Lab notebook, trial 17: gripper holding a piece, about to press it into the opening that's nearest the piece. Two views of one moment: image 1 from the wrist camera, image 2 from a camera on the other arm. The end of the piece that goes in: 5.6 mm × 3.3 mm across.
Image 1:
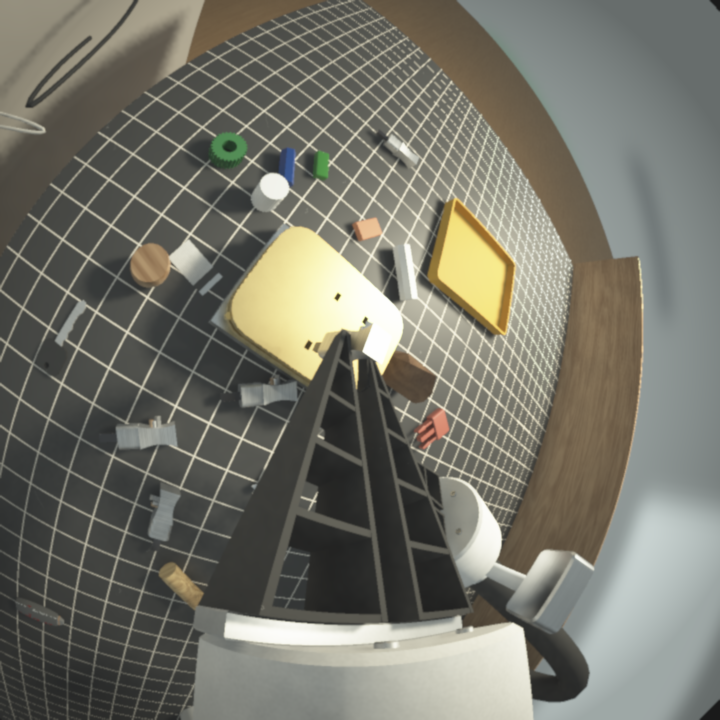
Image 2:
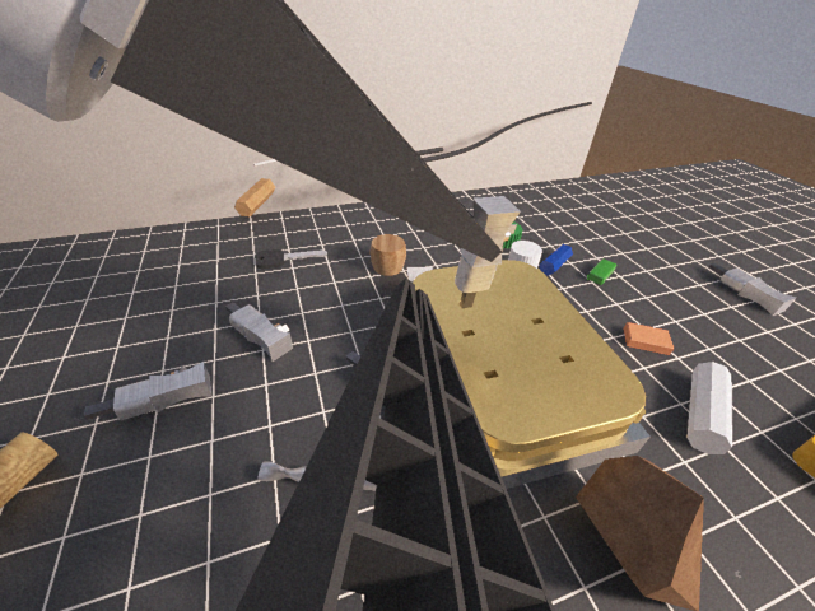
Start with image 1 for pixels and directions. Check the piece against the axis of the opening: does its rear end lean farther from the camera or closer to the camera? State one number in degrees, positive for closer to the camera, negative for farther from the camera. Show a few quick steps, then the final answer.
If it were straight, the piece would be seen about 26° from end-on
It's seen about 32° from end-on
Its rear end leans 32 - 26 = 6° farther from the camera, so its tip points closer to the camera
Final answer: -6

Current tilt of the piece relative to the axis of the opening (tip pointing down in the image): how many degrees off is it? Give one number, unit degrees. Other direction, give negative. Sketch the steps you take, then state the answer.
Tip at x=315, y=347
50 mm back along its center line: x=371, y=344
If it were straight, that would be at x=364, y=346
The difference has a component of 2.7 px up in the image
At about 2.14 px/mm, that's 2.7 / 2.14 = 1.3 mm
Its rear end leans asin(1.3 / 50) = 1° that way, so its tip points down in the image
Final answer: 1

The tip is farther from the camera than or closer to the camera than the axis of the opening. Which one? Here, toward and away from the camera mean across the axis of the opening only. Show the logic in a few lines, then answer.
Image 1: tip at x=315, y=347, opening at x=308, y=345
Image 2: tip at x=465, y=305, opening at x=468, y=333
Let g be the gap along the axis, d the offset away from image 1's camera, and s the offset downward in image 1
s ≈ 1.7 mm
In image 1 it looks 4.4 mm out along the axis: 0.42 g + 0.91 d - 0.01 s = 4.4
In image 2 it looks 12.7 mm out along the axis: 0.73 g - 0.29 d - 0.62 s = 12.7
Solving: g = 17.6 mm, d = -3.2 mm
Final answer: closer

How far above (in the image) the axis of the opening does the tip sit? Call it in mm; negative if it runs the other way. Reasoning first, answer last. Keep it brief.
Tip at x=315, y=347, opening at x=308, y=345
Gap along the axis ≈ 17.7 mm
Pushed straight in, it lands at x=303, y=347
Its miss has a component of 2.7 px down in the image
Scale that way ≈ 1.54 px/mm
Offset = 2.7 / 1.54 = 1.8 mm
Final answer: -1.8

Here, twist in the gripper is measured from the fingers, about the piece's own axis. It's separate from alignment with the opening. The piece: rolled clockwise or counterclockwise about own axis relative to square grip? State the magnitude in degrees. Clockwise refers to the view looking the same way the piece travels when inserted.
Can't tell exactly from this view: probably between 15° clockwise and 14° counterclockwise. I'd look again from closer, or from another side.
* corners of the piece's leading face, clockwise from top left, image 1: x=315, y=342, x=319, y=344, x=316, y=353, x=311, y=350
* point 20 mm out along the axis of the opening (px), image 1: x=322, y=344
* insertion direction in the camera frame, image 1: [-0.54, -0.01, 0.84]
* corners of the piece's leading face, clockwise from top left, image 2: x=458, y=304, x=468, y=302, x=471, y=307, x=461, y=309
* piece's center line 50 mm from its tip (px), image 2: x=493, y=215
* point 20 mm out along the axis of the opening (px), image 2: x=474, y=303
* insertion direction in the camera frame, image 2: [-0.04, 0.76, 0.65]
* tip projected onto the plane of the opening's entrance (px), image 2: x=460, y=331
